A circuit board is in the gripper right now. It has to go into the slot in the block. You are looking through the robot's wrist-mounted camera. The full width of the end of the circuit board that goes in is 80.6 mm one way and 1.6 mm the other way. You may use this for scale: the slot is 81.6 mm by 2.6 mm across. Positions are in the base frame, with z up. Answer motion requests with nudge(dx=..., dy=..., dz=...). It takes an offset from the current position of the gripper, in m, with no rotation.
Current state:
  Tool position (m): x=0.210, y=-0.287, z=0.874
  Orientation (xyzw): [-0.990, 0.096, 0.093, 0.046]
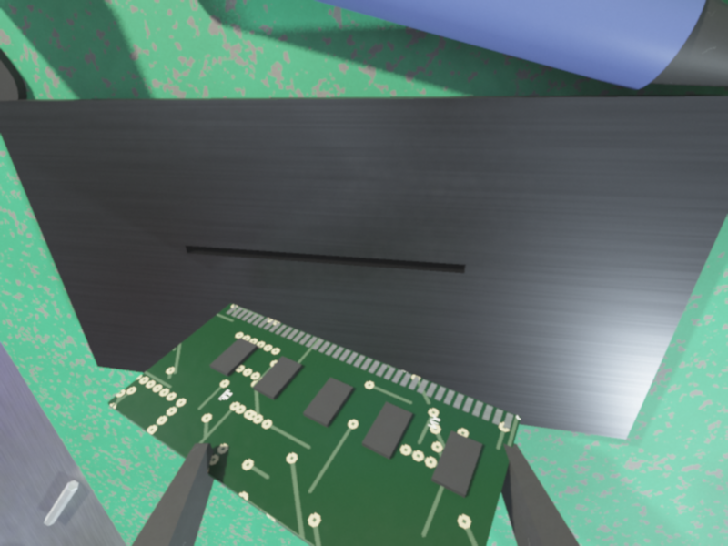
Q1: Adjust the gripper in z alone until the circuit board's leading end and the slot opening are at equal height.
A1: nudge(dx=0.000, dy=0.000, dz=-0.021)
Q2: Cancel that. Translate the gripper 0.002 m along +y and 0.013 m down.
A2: nudge(dx=0.000, dy=0.002, dz=-0.013)
